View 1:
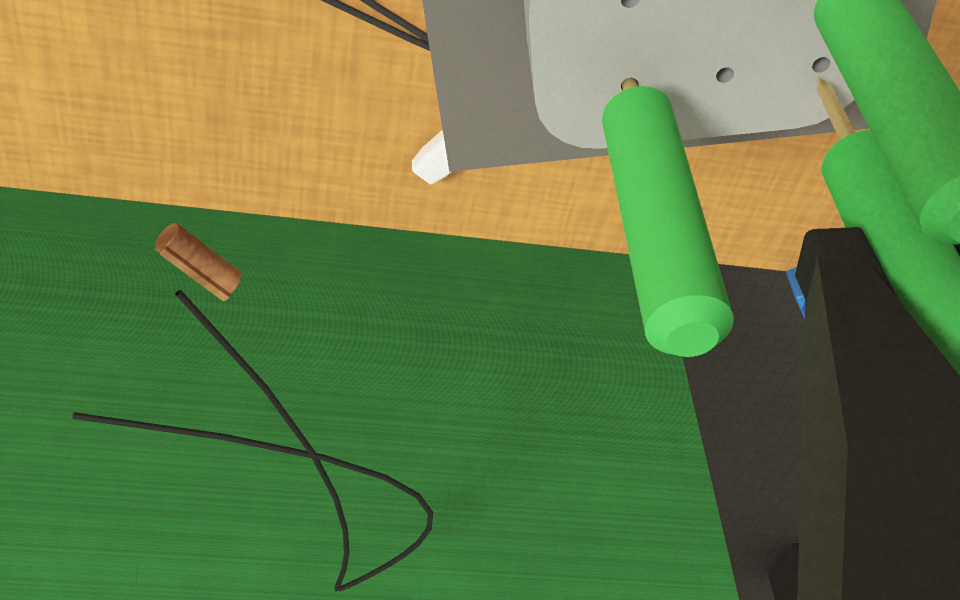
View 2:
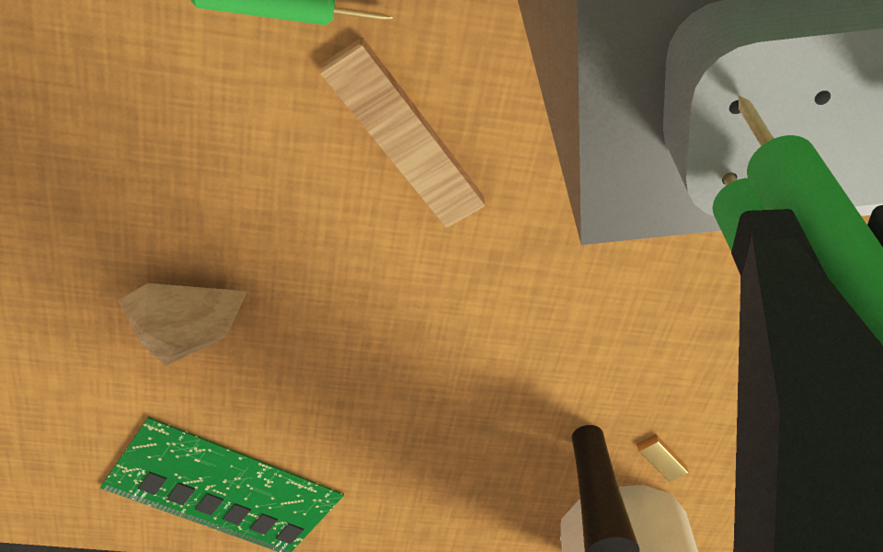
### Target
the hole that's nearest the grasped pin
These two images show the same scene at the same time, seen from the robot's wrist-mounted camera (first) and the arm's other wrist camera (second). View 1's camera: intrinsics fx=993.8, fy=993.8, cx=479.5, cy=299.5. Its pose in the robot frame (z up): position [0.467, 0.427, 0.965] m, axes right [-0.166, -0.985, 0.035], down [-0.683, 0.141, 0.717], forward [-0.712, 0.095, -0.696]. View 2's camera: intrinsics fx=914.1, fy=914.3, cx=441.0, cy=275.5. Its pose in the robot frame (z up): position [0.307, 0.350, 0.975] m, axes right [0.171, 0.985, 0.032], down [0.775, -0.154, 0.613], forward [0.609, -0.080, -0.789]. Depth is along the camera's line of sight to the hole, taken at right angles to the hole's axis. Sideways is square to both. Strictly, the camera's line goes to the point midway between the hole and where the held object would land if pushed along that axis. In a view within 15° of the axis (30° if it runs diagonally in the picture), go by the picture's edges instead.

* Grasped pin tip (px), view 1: [818, 77]
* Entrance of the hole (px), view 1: [821, 64]
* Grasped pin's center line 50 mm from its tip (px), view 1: [944, 332]
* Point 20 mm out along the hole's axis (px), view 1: [864, 152]
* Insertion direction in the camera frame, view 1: [-0.04, -0.72, 0.70]
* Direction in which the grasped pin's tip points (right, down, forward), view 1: [-0.02, -0.70, 0.72]
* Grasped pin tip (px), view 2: [739, 96]
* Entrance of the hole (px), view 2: [737, 107]
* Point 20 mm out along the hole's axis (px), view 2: [777, 173]
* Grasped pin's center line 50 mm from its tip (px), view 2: [869, 307]
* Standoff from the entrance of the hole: 0 mm
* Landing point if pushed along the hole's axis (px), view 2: [739, 95]
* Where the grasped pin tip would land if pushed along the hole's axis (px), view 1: [818, 77]
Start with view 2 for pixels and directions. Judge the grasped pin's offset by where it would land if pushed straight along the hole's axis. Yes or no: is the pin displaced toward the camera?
Yes
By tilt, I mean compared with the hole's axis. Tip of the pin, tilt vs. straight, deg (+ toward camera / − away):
2°
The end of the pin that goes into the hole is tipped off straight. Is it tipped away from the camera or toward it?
toward
